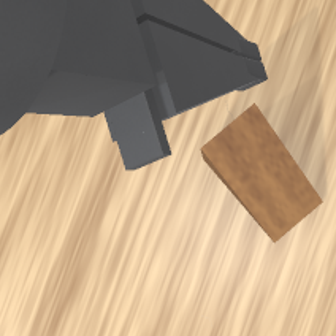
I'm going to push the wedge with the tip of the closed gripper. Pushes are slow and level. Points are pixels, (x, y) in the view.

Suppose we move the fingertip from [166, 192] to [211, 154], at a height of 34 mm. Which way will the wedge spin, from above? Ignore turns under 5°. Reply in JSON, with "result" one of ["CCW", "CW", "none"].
{"result": "CW"}
